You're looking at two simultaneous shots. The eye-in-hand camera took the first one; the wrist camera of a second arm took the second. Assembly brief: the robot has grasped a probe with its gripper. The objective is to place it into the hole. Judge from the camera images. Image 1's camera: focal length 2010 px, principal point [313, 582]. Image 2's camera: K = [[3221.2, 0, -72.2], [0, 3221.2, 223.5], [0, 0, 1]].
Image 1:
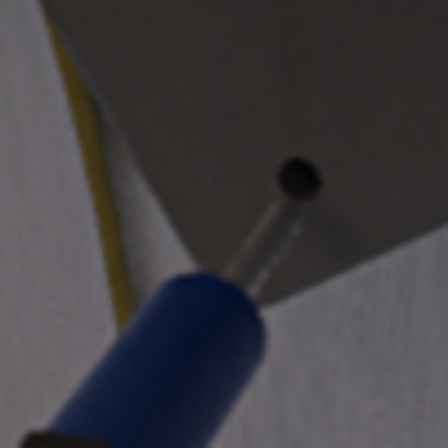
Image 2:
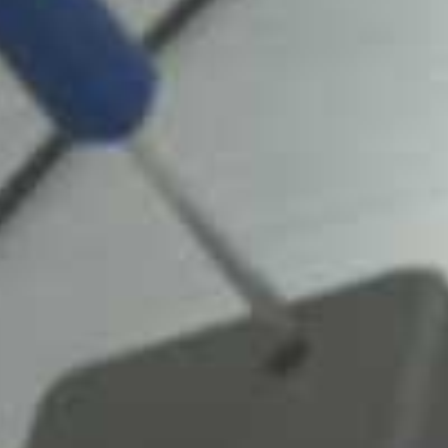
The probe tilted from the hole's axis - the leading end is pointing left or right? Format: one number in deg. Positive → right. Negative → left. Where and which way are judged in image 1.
-4

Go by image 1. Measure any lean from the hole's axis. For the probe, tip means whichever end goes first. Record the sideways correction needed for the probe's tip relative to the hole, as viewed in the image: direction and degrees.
Right, 4°

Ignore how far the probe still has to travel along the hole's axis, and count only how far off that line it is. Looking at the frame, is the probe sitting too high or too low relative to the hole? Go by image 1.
Too low

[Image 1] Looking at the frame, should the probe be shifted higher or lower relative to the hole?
Higher

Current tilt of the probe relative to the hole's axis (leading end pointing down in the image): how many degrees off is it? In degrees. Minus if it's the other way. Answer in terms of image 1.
0

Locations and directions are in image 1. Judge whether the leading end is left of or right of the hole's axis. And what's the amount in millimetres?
0 mm
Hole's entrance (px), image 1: [299, 180]
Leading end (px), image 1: [298, 200]
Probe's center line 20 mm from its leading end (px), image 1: [231, 294]
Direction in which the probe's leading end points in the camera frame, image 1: [0.24, -0.51, 0.83]
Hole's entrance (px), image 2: [287, 358]
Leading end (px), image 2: [299, 342]
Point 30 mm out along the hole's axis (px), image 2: [93, 94]
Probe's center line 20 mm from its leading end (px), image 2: [161, 168]
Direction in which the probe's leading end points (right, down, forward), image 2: [0.59, 0.71, 0.38]
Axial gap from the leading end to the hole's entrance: 0 mm
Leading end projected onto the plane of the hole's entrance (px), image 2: [300, 343]
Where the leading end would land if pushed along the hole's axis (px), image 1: [298, 199]
